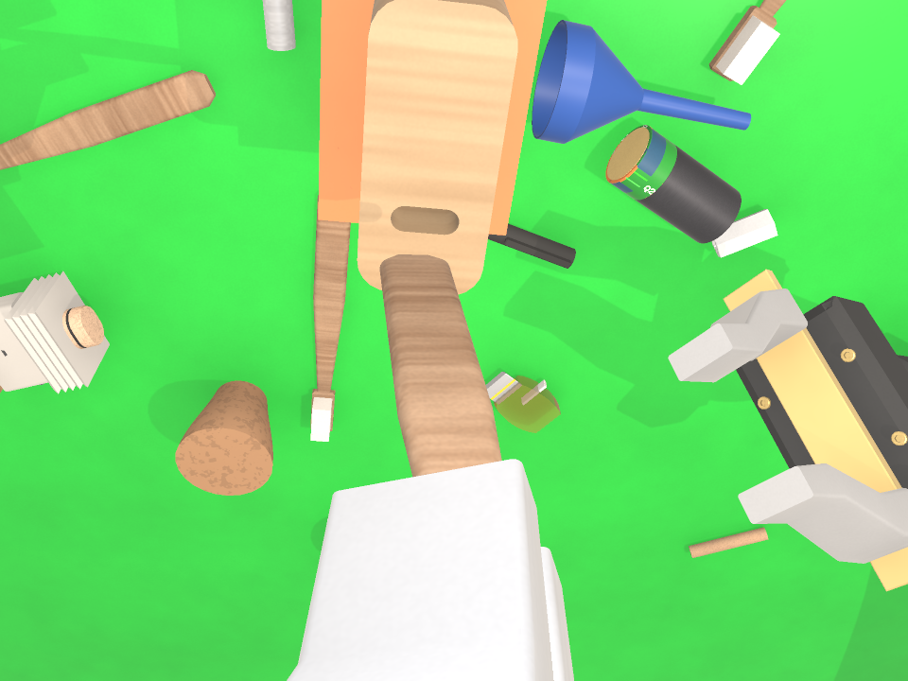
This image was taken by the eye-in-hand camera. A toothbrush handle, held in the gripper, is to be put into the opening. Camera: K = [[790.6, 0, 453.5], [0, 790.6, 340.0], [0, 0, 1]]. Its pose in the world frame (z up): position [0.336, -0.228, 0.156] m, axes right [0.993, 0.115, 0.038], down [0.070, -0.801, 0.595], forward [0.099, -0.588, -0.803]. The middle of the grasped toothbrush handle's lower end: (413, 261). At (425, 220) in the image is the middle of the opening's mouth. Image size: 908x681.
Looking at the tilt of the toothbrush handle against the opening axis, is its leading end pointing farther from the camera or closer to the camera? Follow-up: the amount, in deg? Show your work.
Leading end at (413, 261)
50 mm back along its center line: (441, 394)
If it were straight, that would be at (412, 424)
The difference has a component of 26.6 px closer to the camera
At about 4.81 px/mm, that's 26.6 / 4.81 = 5.5 mm
Its rear end leans asin(5.5 / 50) = 6° that way, so its leading end points farther from the camera
Answer: 6° farther
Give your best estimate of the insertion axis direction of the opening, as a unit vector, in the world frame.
[0.00, 0.00, -1.00]
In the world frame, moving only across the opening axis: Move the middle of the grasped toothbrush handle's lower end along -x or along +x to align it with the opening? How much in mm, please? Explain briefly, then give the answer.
Move right ≈ 2.7 mm, along [1.00, 0.09, 0.00]
Move farther from the camera ≈ 3.3 mm, along [0.09, -1.00, 0.00]
x: 2.7 × 1.0 + 3.3 × 0.09 = 3.0 mm
Answer: 3.0 mm +x
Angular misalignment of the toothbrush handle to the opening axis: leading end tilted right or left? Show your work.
Leading end at (413, 261)
50 mm back along its center line: (441, 394)
If it were straight, that would be at (412, 424)
The difference has a component of 29.5 px right
At about 6.4 px/mm, that's 29.5 / 6.4 = 4.6 mm
Its rear end leans asin(4.6 / 50) = 5° that way, so its leading end points left
Answer: Left
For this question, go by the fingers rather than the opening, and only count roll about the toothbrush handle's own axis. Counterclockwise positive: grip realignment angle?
+21°
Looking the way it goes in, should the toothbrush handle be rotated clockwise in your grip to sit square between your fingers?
No
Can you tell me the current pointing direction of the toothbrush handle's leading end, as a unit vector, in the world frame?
[-0.08, -0.12, -0.99]
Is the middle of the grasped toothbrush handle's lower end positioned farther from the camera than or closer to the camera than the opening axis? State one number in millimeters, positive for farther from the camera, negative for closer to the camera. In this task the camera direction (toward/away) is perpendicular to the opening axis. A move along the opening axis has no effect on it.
-3.3
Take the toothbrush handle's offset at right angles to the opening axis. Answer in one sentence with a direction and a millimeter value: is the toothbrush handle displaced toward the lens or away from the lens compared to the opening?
It is displaced 3.3 mm toward the lens.
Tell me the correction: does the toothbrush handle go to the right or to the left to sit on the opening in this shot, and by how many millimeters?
To the right, 2.7 millimeters
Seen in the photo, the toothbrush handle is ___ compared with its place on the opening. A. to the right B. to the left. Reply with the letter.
B
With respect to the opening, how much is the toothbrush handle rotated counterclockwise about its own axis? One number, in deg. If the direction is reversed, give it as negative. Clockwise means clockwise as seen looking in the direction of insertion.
1
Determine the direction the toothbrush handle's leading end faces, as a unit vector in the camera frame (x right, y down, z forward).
[-0.13, -0.50, 0.86]
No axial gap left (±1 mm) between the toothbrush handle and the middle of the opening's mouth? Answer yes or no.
No
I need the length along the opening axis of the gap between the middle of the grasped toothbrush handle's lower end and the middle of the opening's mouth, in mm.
24.1
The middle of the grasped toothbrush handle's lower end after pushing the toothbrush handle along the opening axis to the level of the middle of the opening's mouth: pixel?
(413, 207)
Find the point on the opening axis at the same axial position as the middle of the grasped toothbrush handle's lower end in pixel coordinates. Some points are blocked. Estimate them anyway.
(426, 274)
